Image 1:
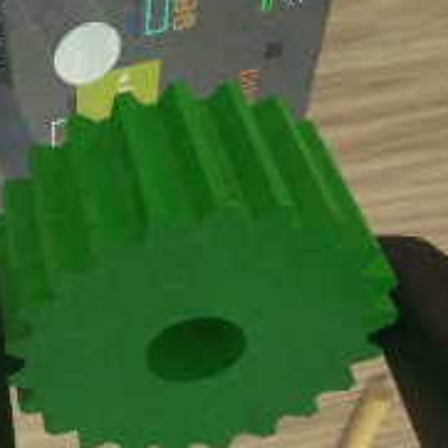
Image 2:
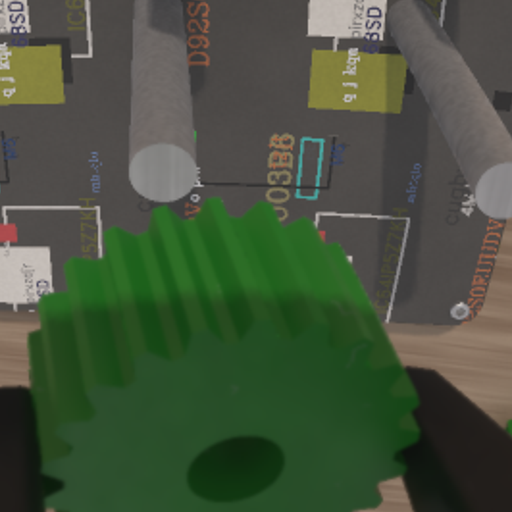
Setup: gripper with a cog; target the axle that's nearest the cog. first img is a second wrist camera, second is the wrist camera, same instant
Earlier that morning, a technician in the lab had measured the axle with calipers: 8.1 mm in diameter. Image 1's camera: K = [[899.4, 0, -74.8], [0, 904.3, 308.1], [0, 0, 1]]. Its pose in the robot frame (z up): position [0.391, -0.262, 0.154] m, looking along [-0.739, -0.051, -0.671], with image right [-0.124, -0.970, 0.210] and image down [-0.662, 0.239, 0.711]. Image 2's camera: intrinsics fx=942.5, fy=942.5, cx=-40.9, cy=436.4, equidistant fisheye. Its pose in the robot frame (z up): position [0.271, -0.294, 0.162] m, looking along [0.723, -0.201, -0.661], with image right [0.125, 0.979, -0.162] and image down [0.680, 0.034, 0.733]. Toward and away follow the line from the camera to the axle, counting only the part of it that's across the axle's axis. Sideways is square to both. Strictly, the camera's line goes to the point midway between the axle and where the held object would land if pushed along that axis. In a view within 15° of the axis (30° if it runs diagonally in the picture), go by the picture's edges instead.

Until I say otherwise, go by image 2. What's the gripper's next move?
Tilt the cog's back end 10.7 deg left, pivoting on its leading end. Move the cog 3.3 mm left. Then push it straight on.
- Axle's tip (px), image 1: (87, 54)
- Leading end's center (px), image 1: (158, 226)
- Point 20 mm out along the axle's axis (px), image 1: (151, 155)
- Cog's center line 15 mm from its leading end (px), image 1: (193, 345)
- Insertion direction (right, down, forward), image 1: [-0.21, -0.71, 0.67]
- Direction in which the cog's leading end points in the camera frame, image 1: [-0.02, -0.73, 0.68]
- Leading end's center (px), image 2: (198, 343)
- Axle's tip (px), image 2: (163, 173)
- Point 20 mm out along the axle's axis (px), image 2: (163, 275)
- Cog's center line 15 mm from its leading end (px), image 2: (234, 465)
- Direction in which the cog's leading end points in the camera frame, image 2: [-0.02, -0.73, 0.68]
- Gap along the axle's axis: 30.2 mm
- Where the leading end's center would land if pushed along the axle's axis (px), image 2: (190, 174)
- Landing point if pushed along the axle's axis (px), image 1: (60, 59)

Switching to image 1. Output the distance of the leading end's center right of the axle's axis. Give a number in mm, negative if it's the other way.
-3.0
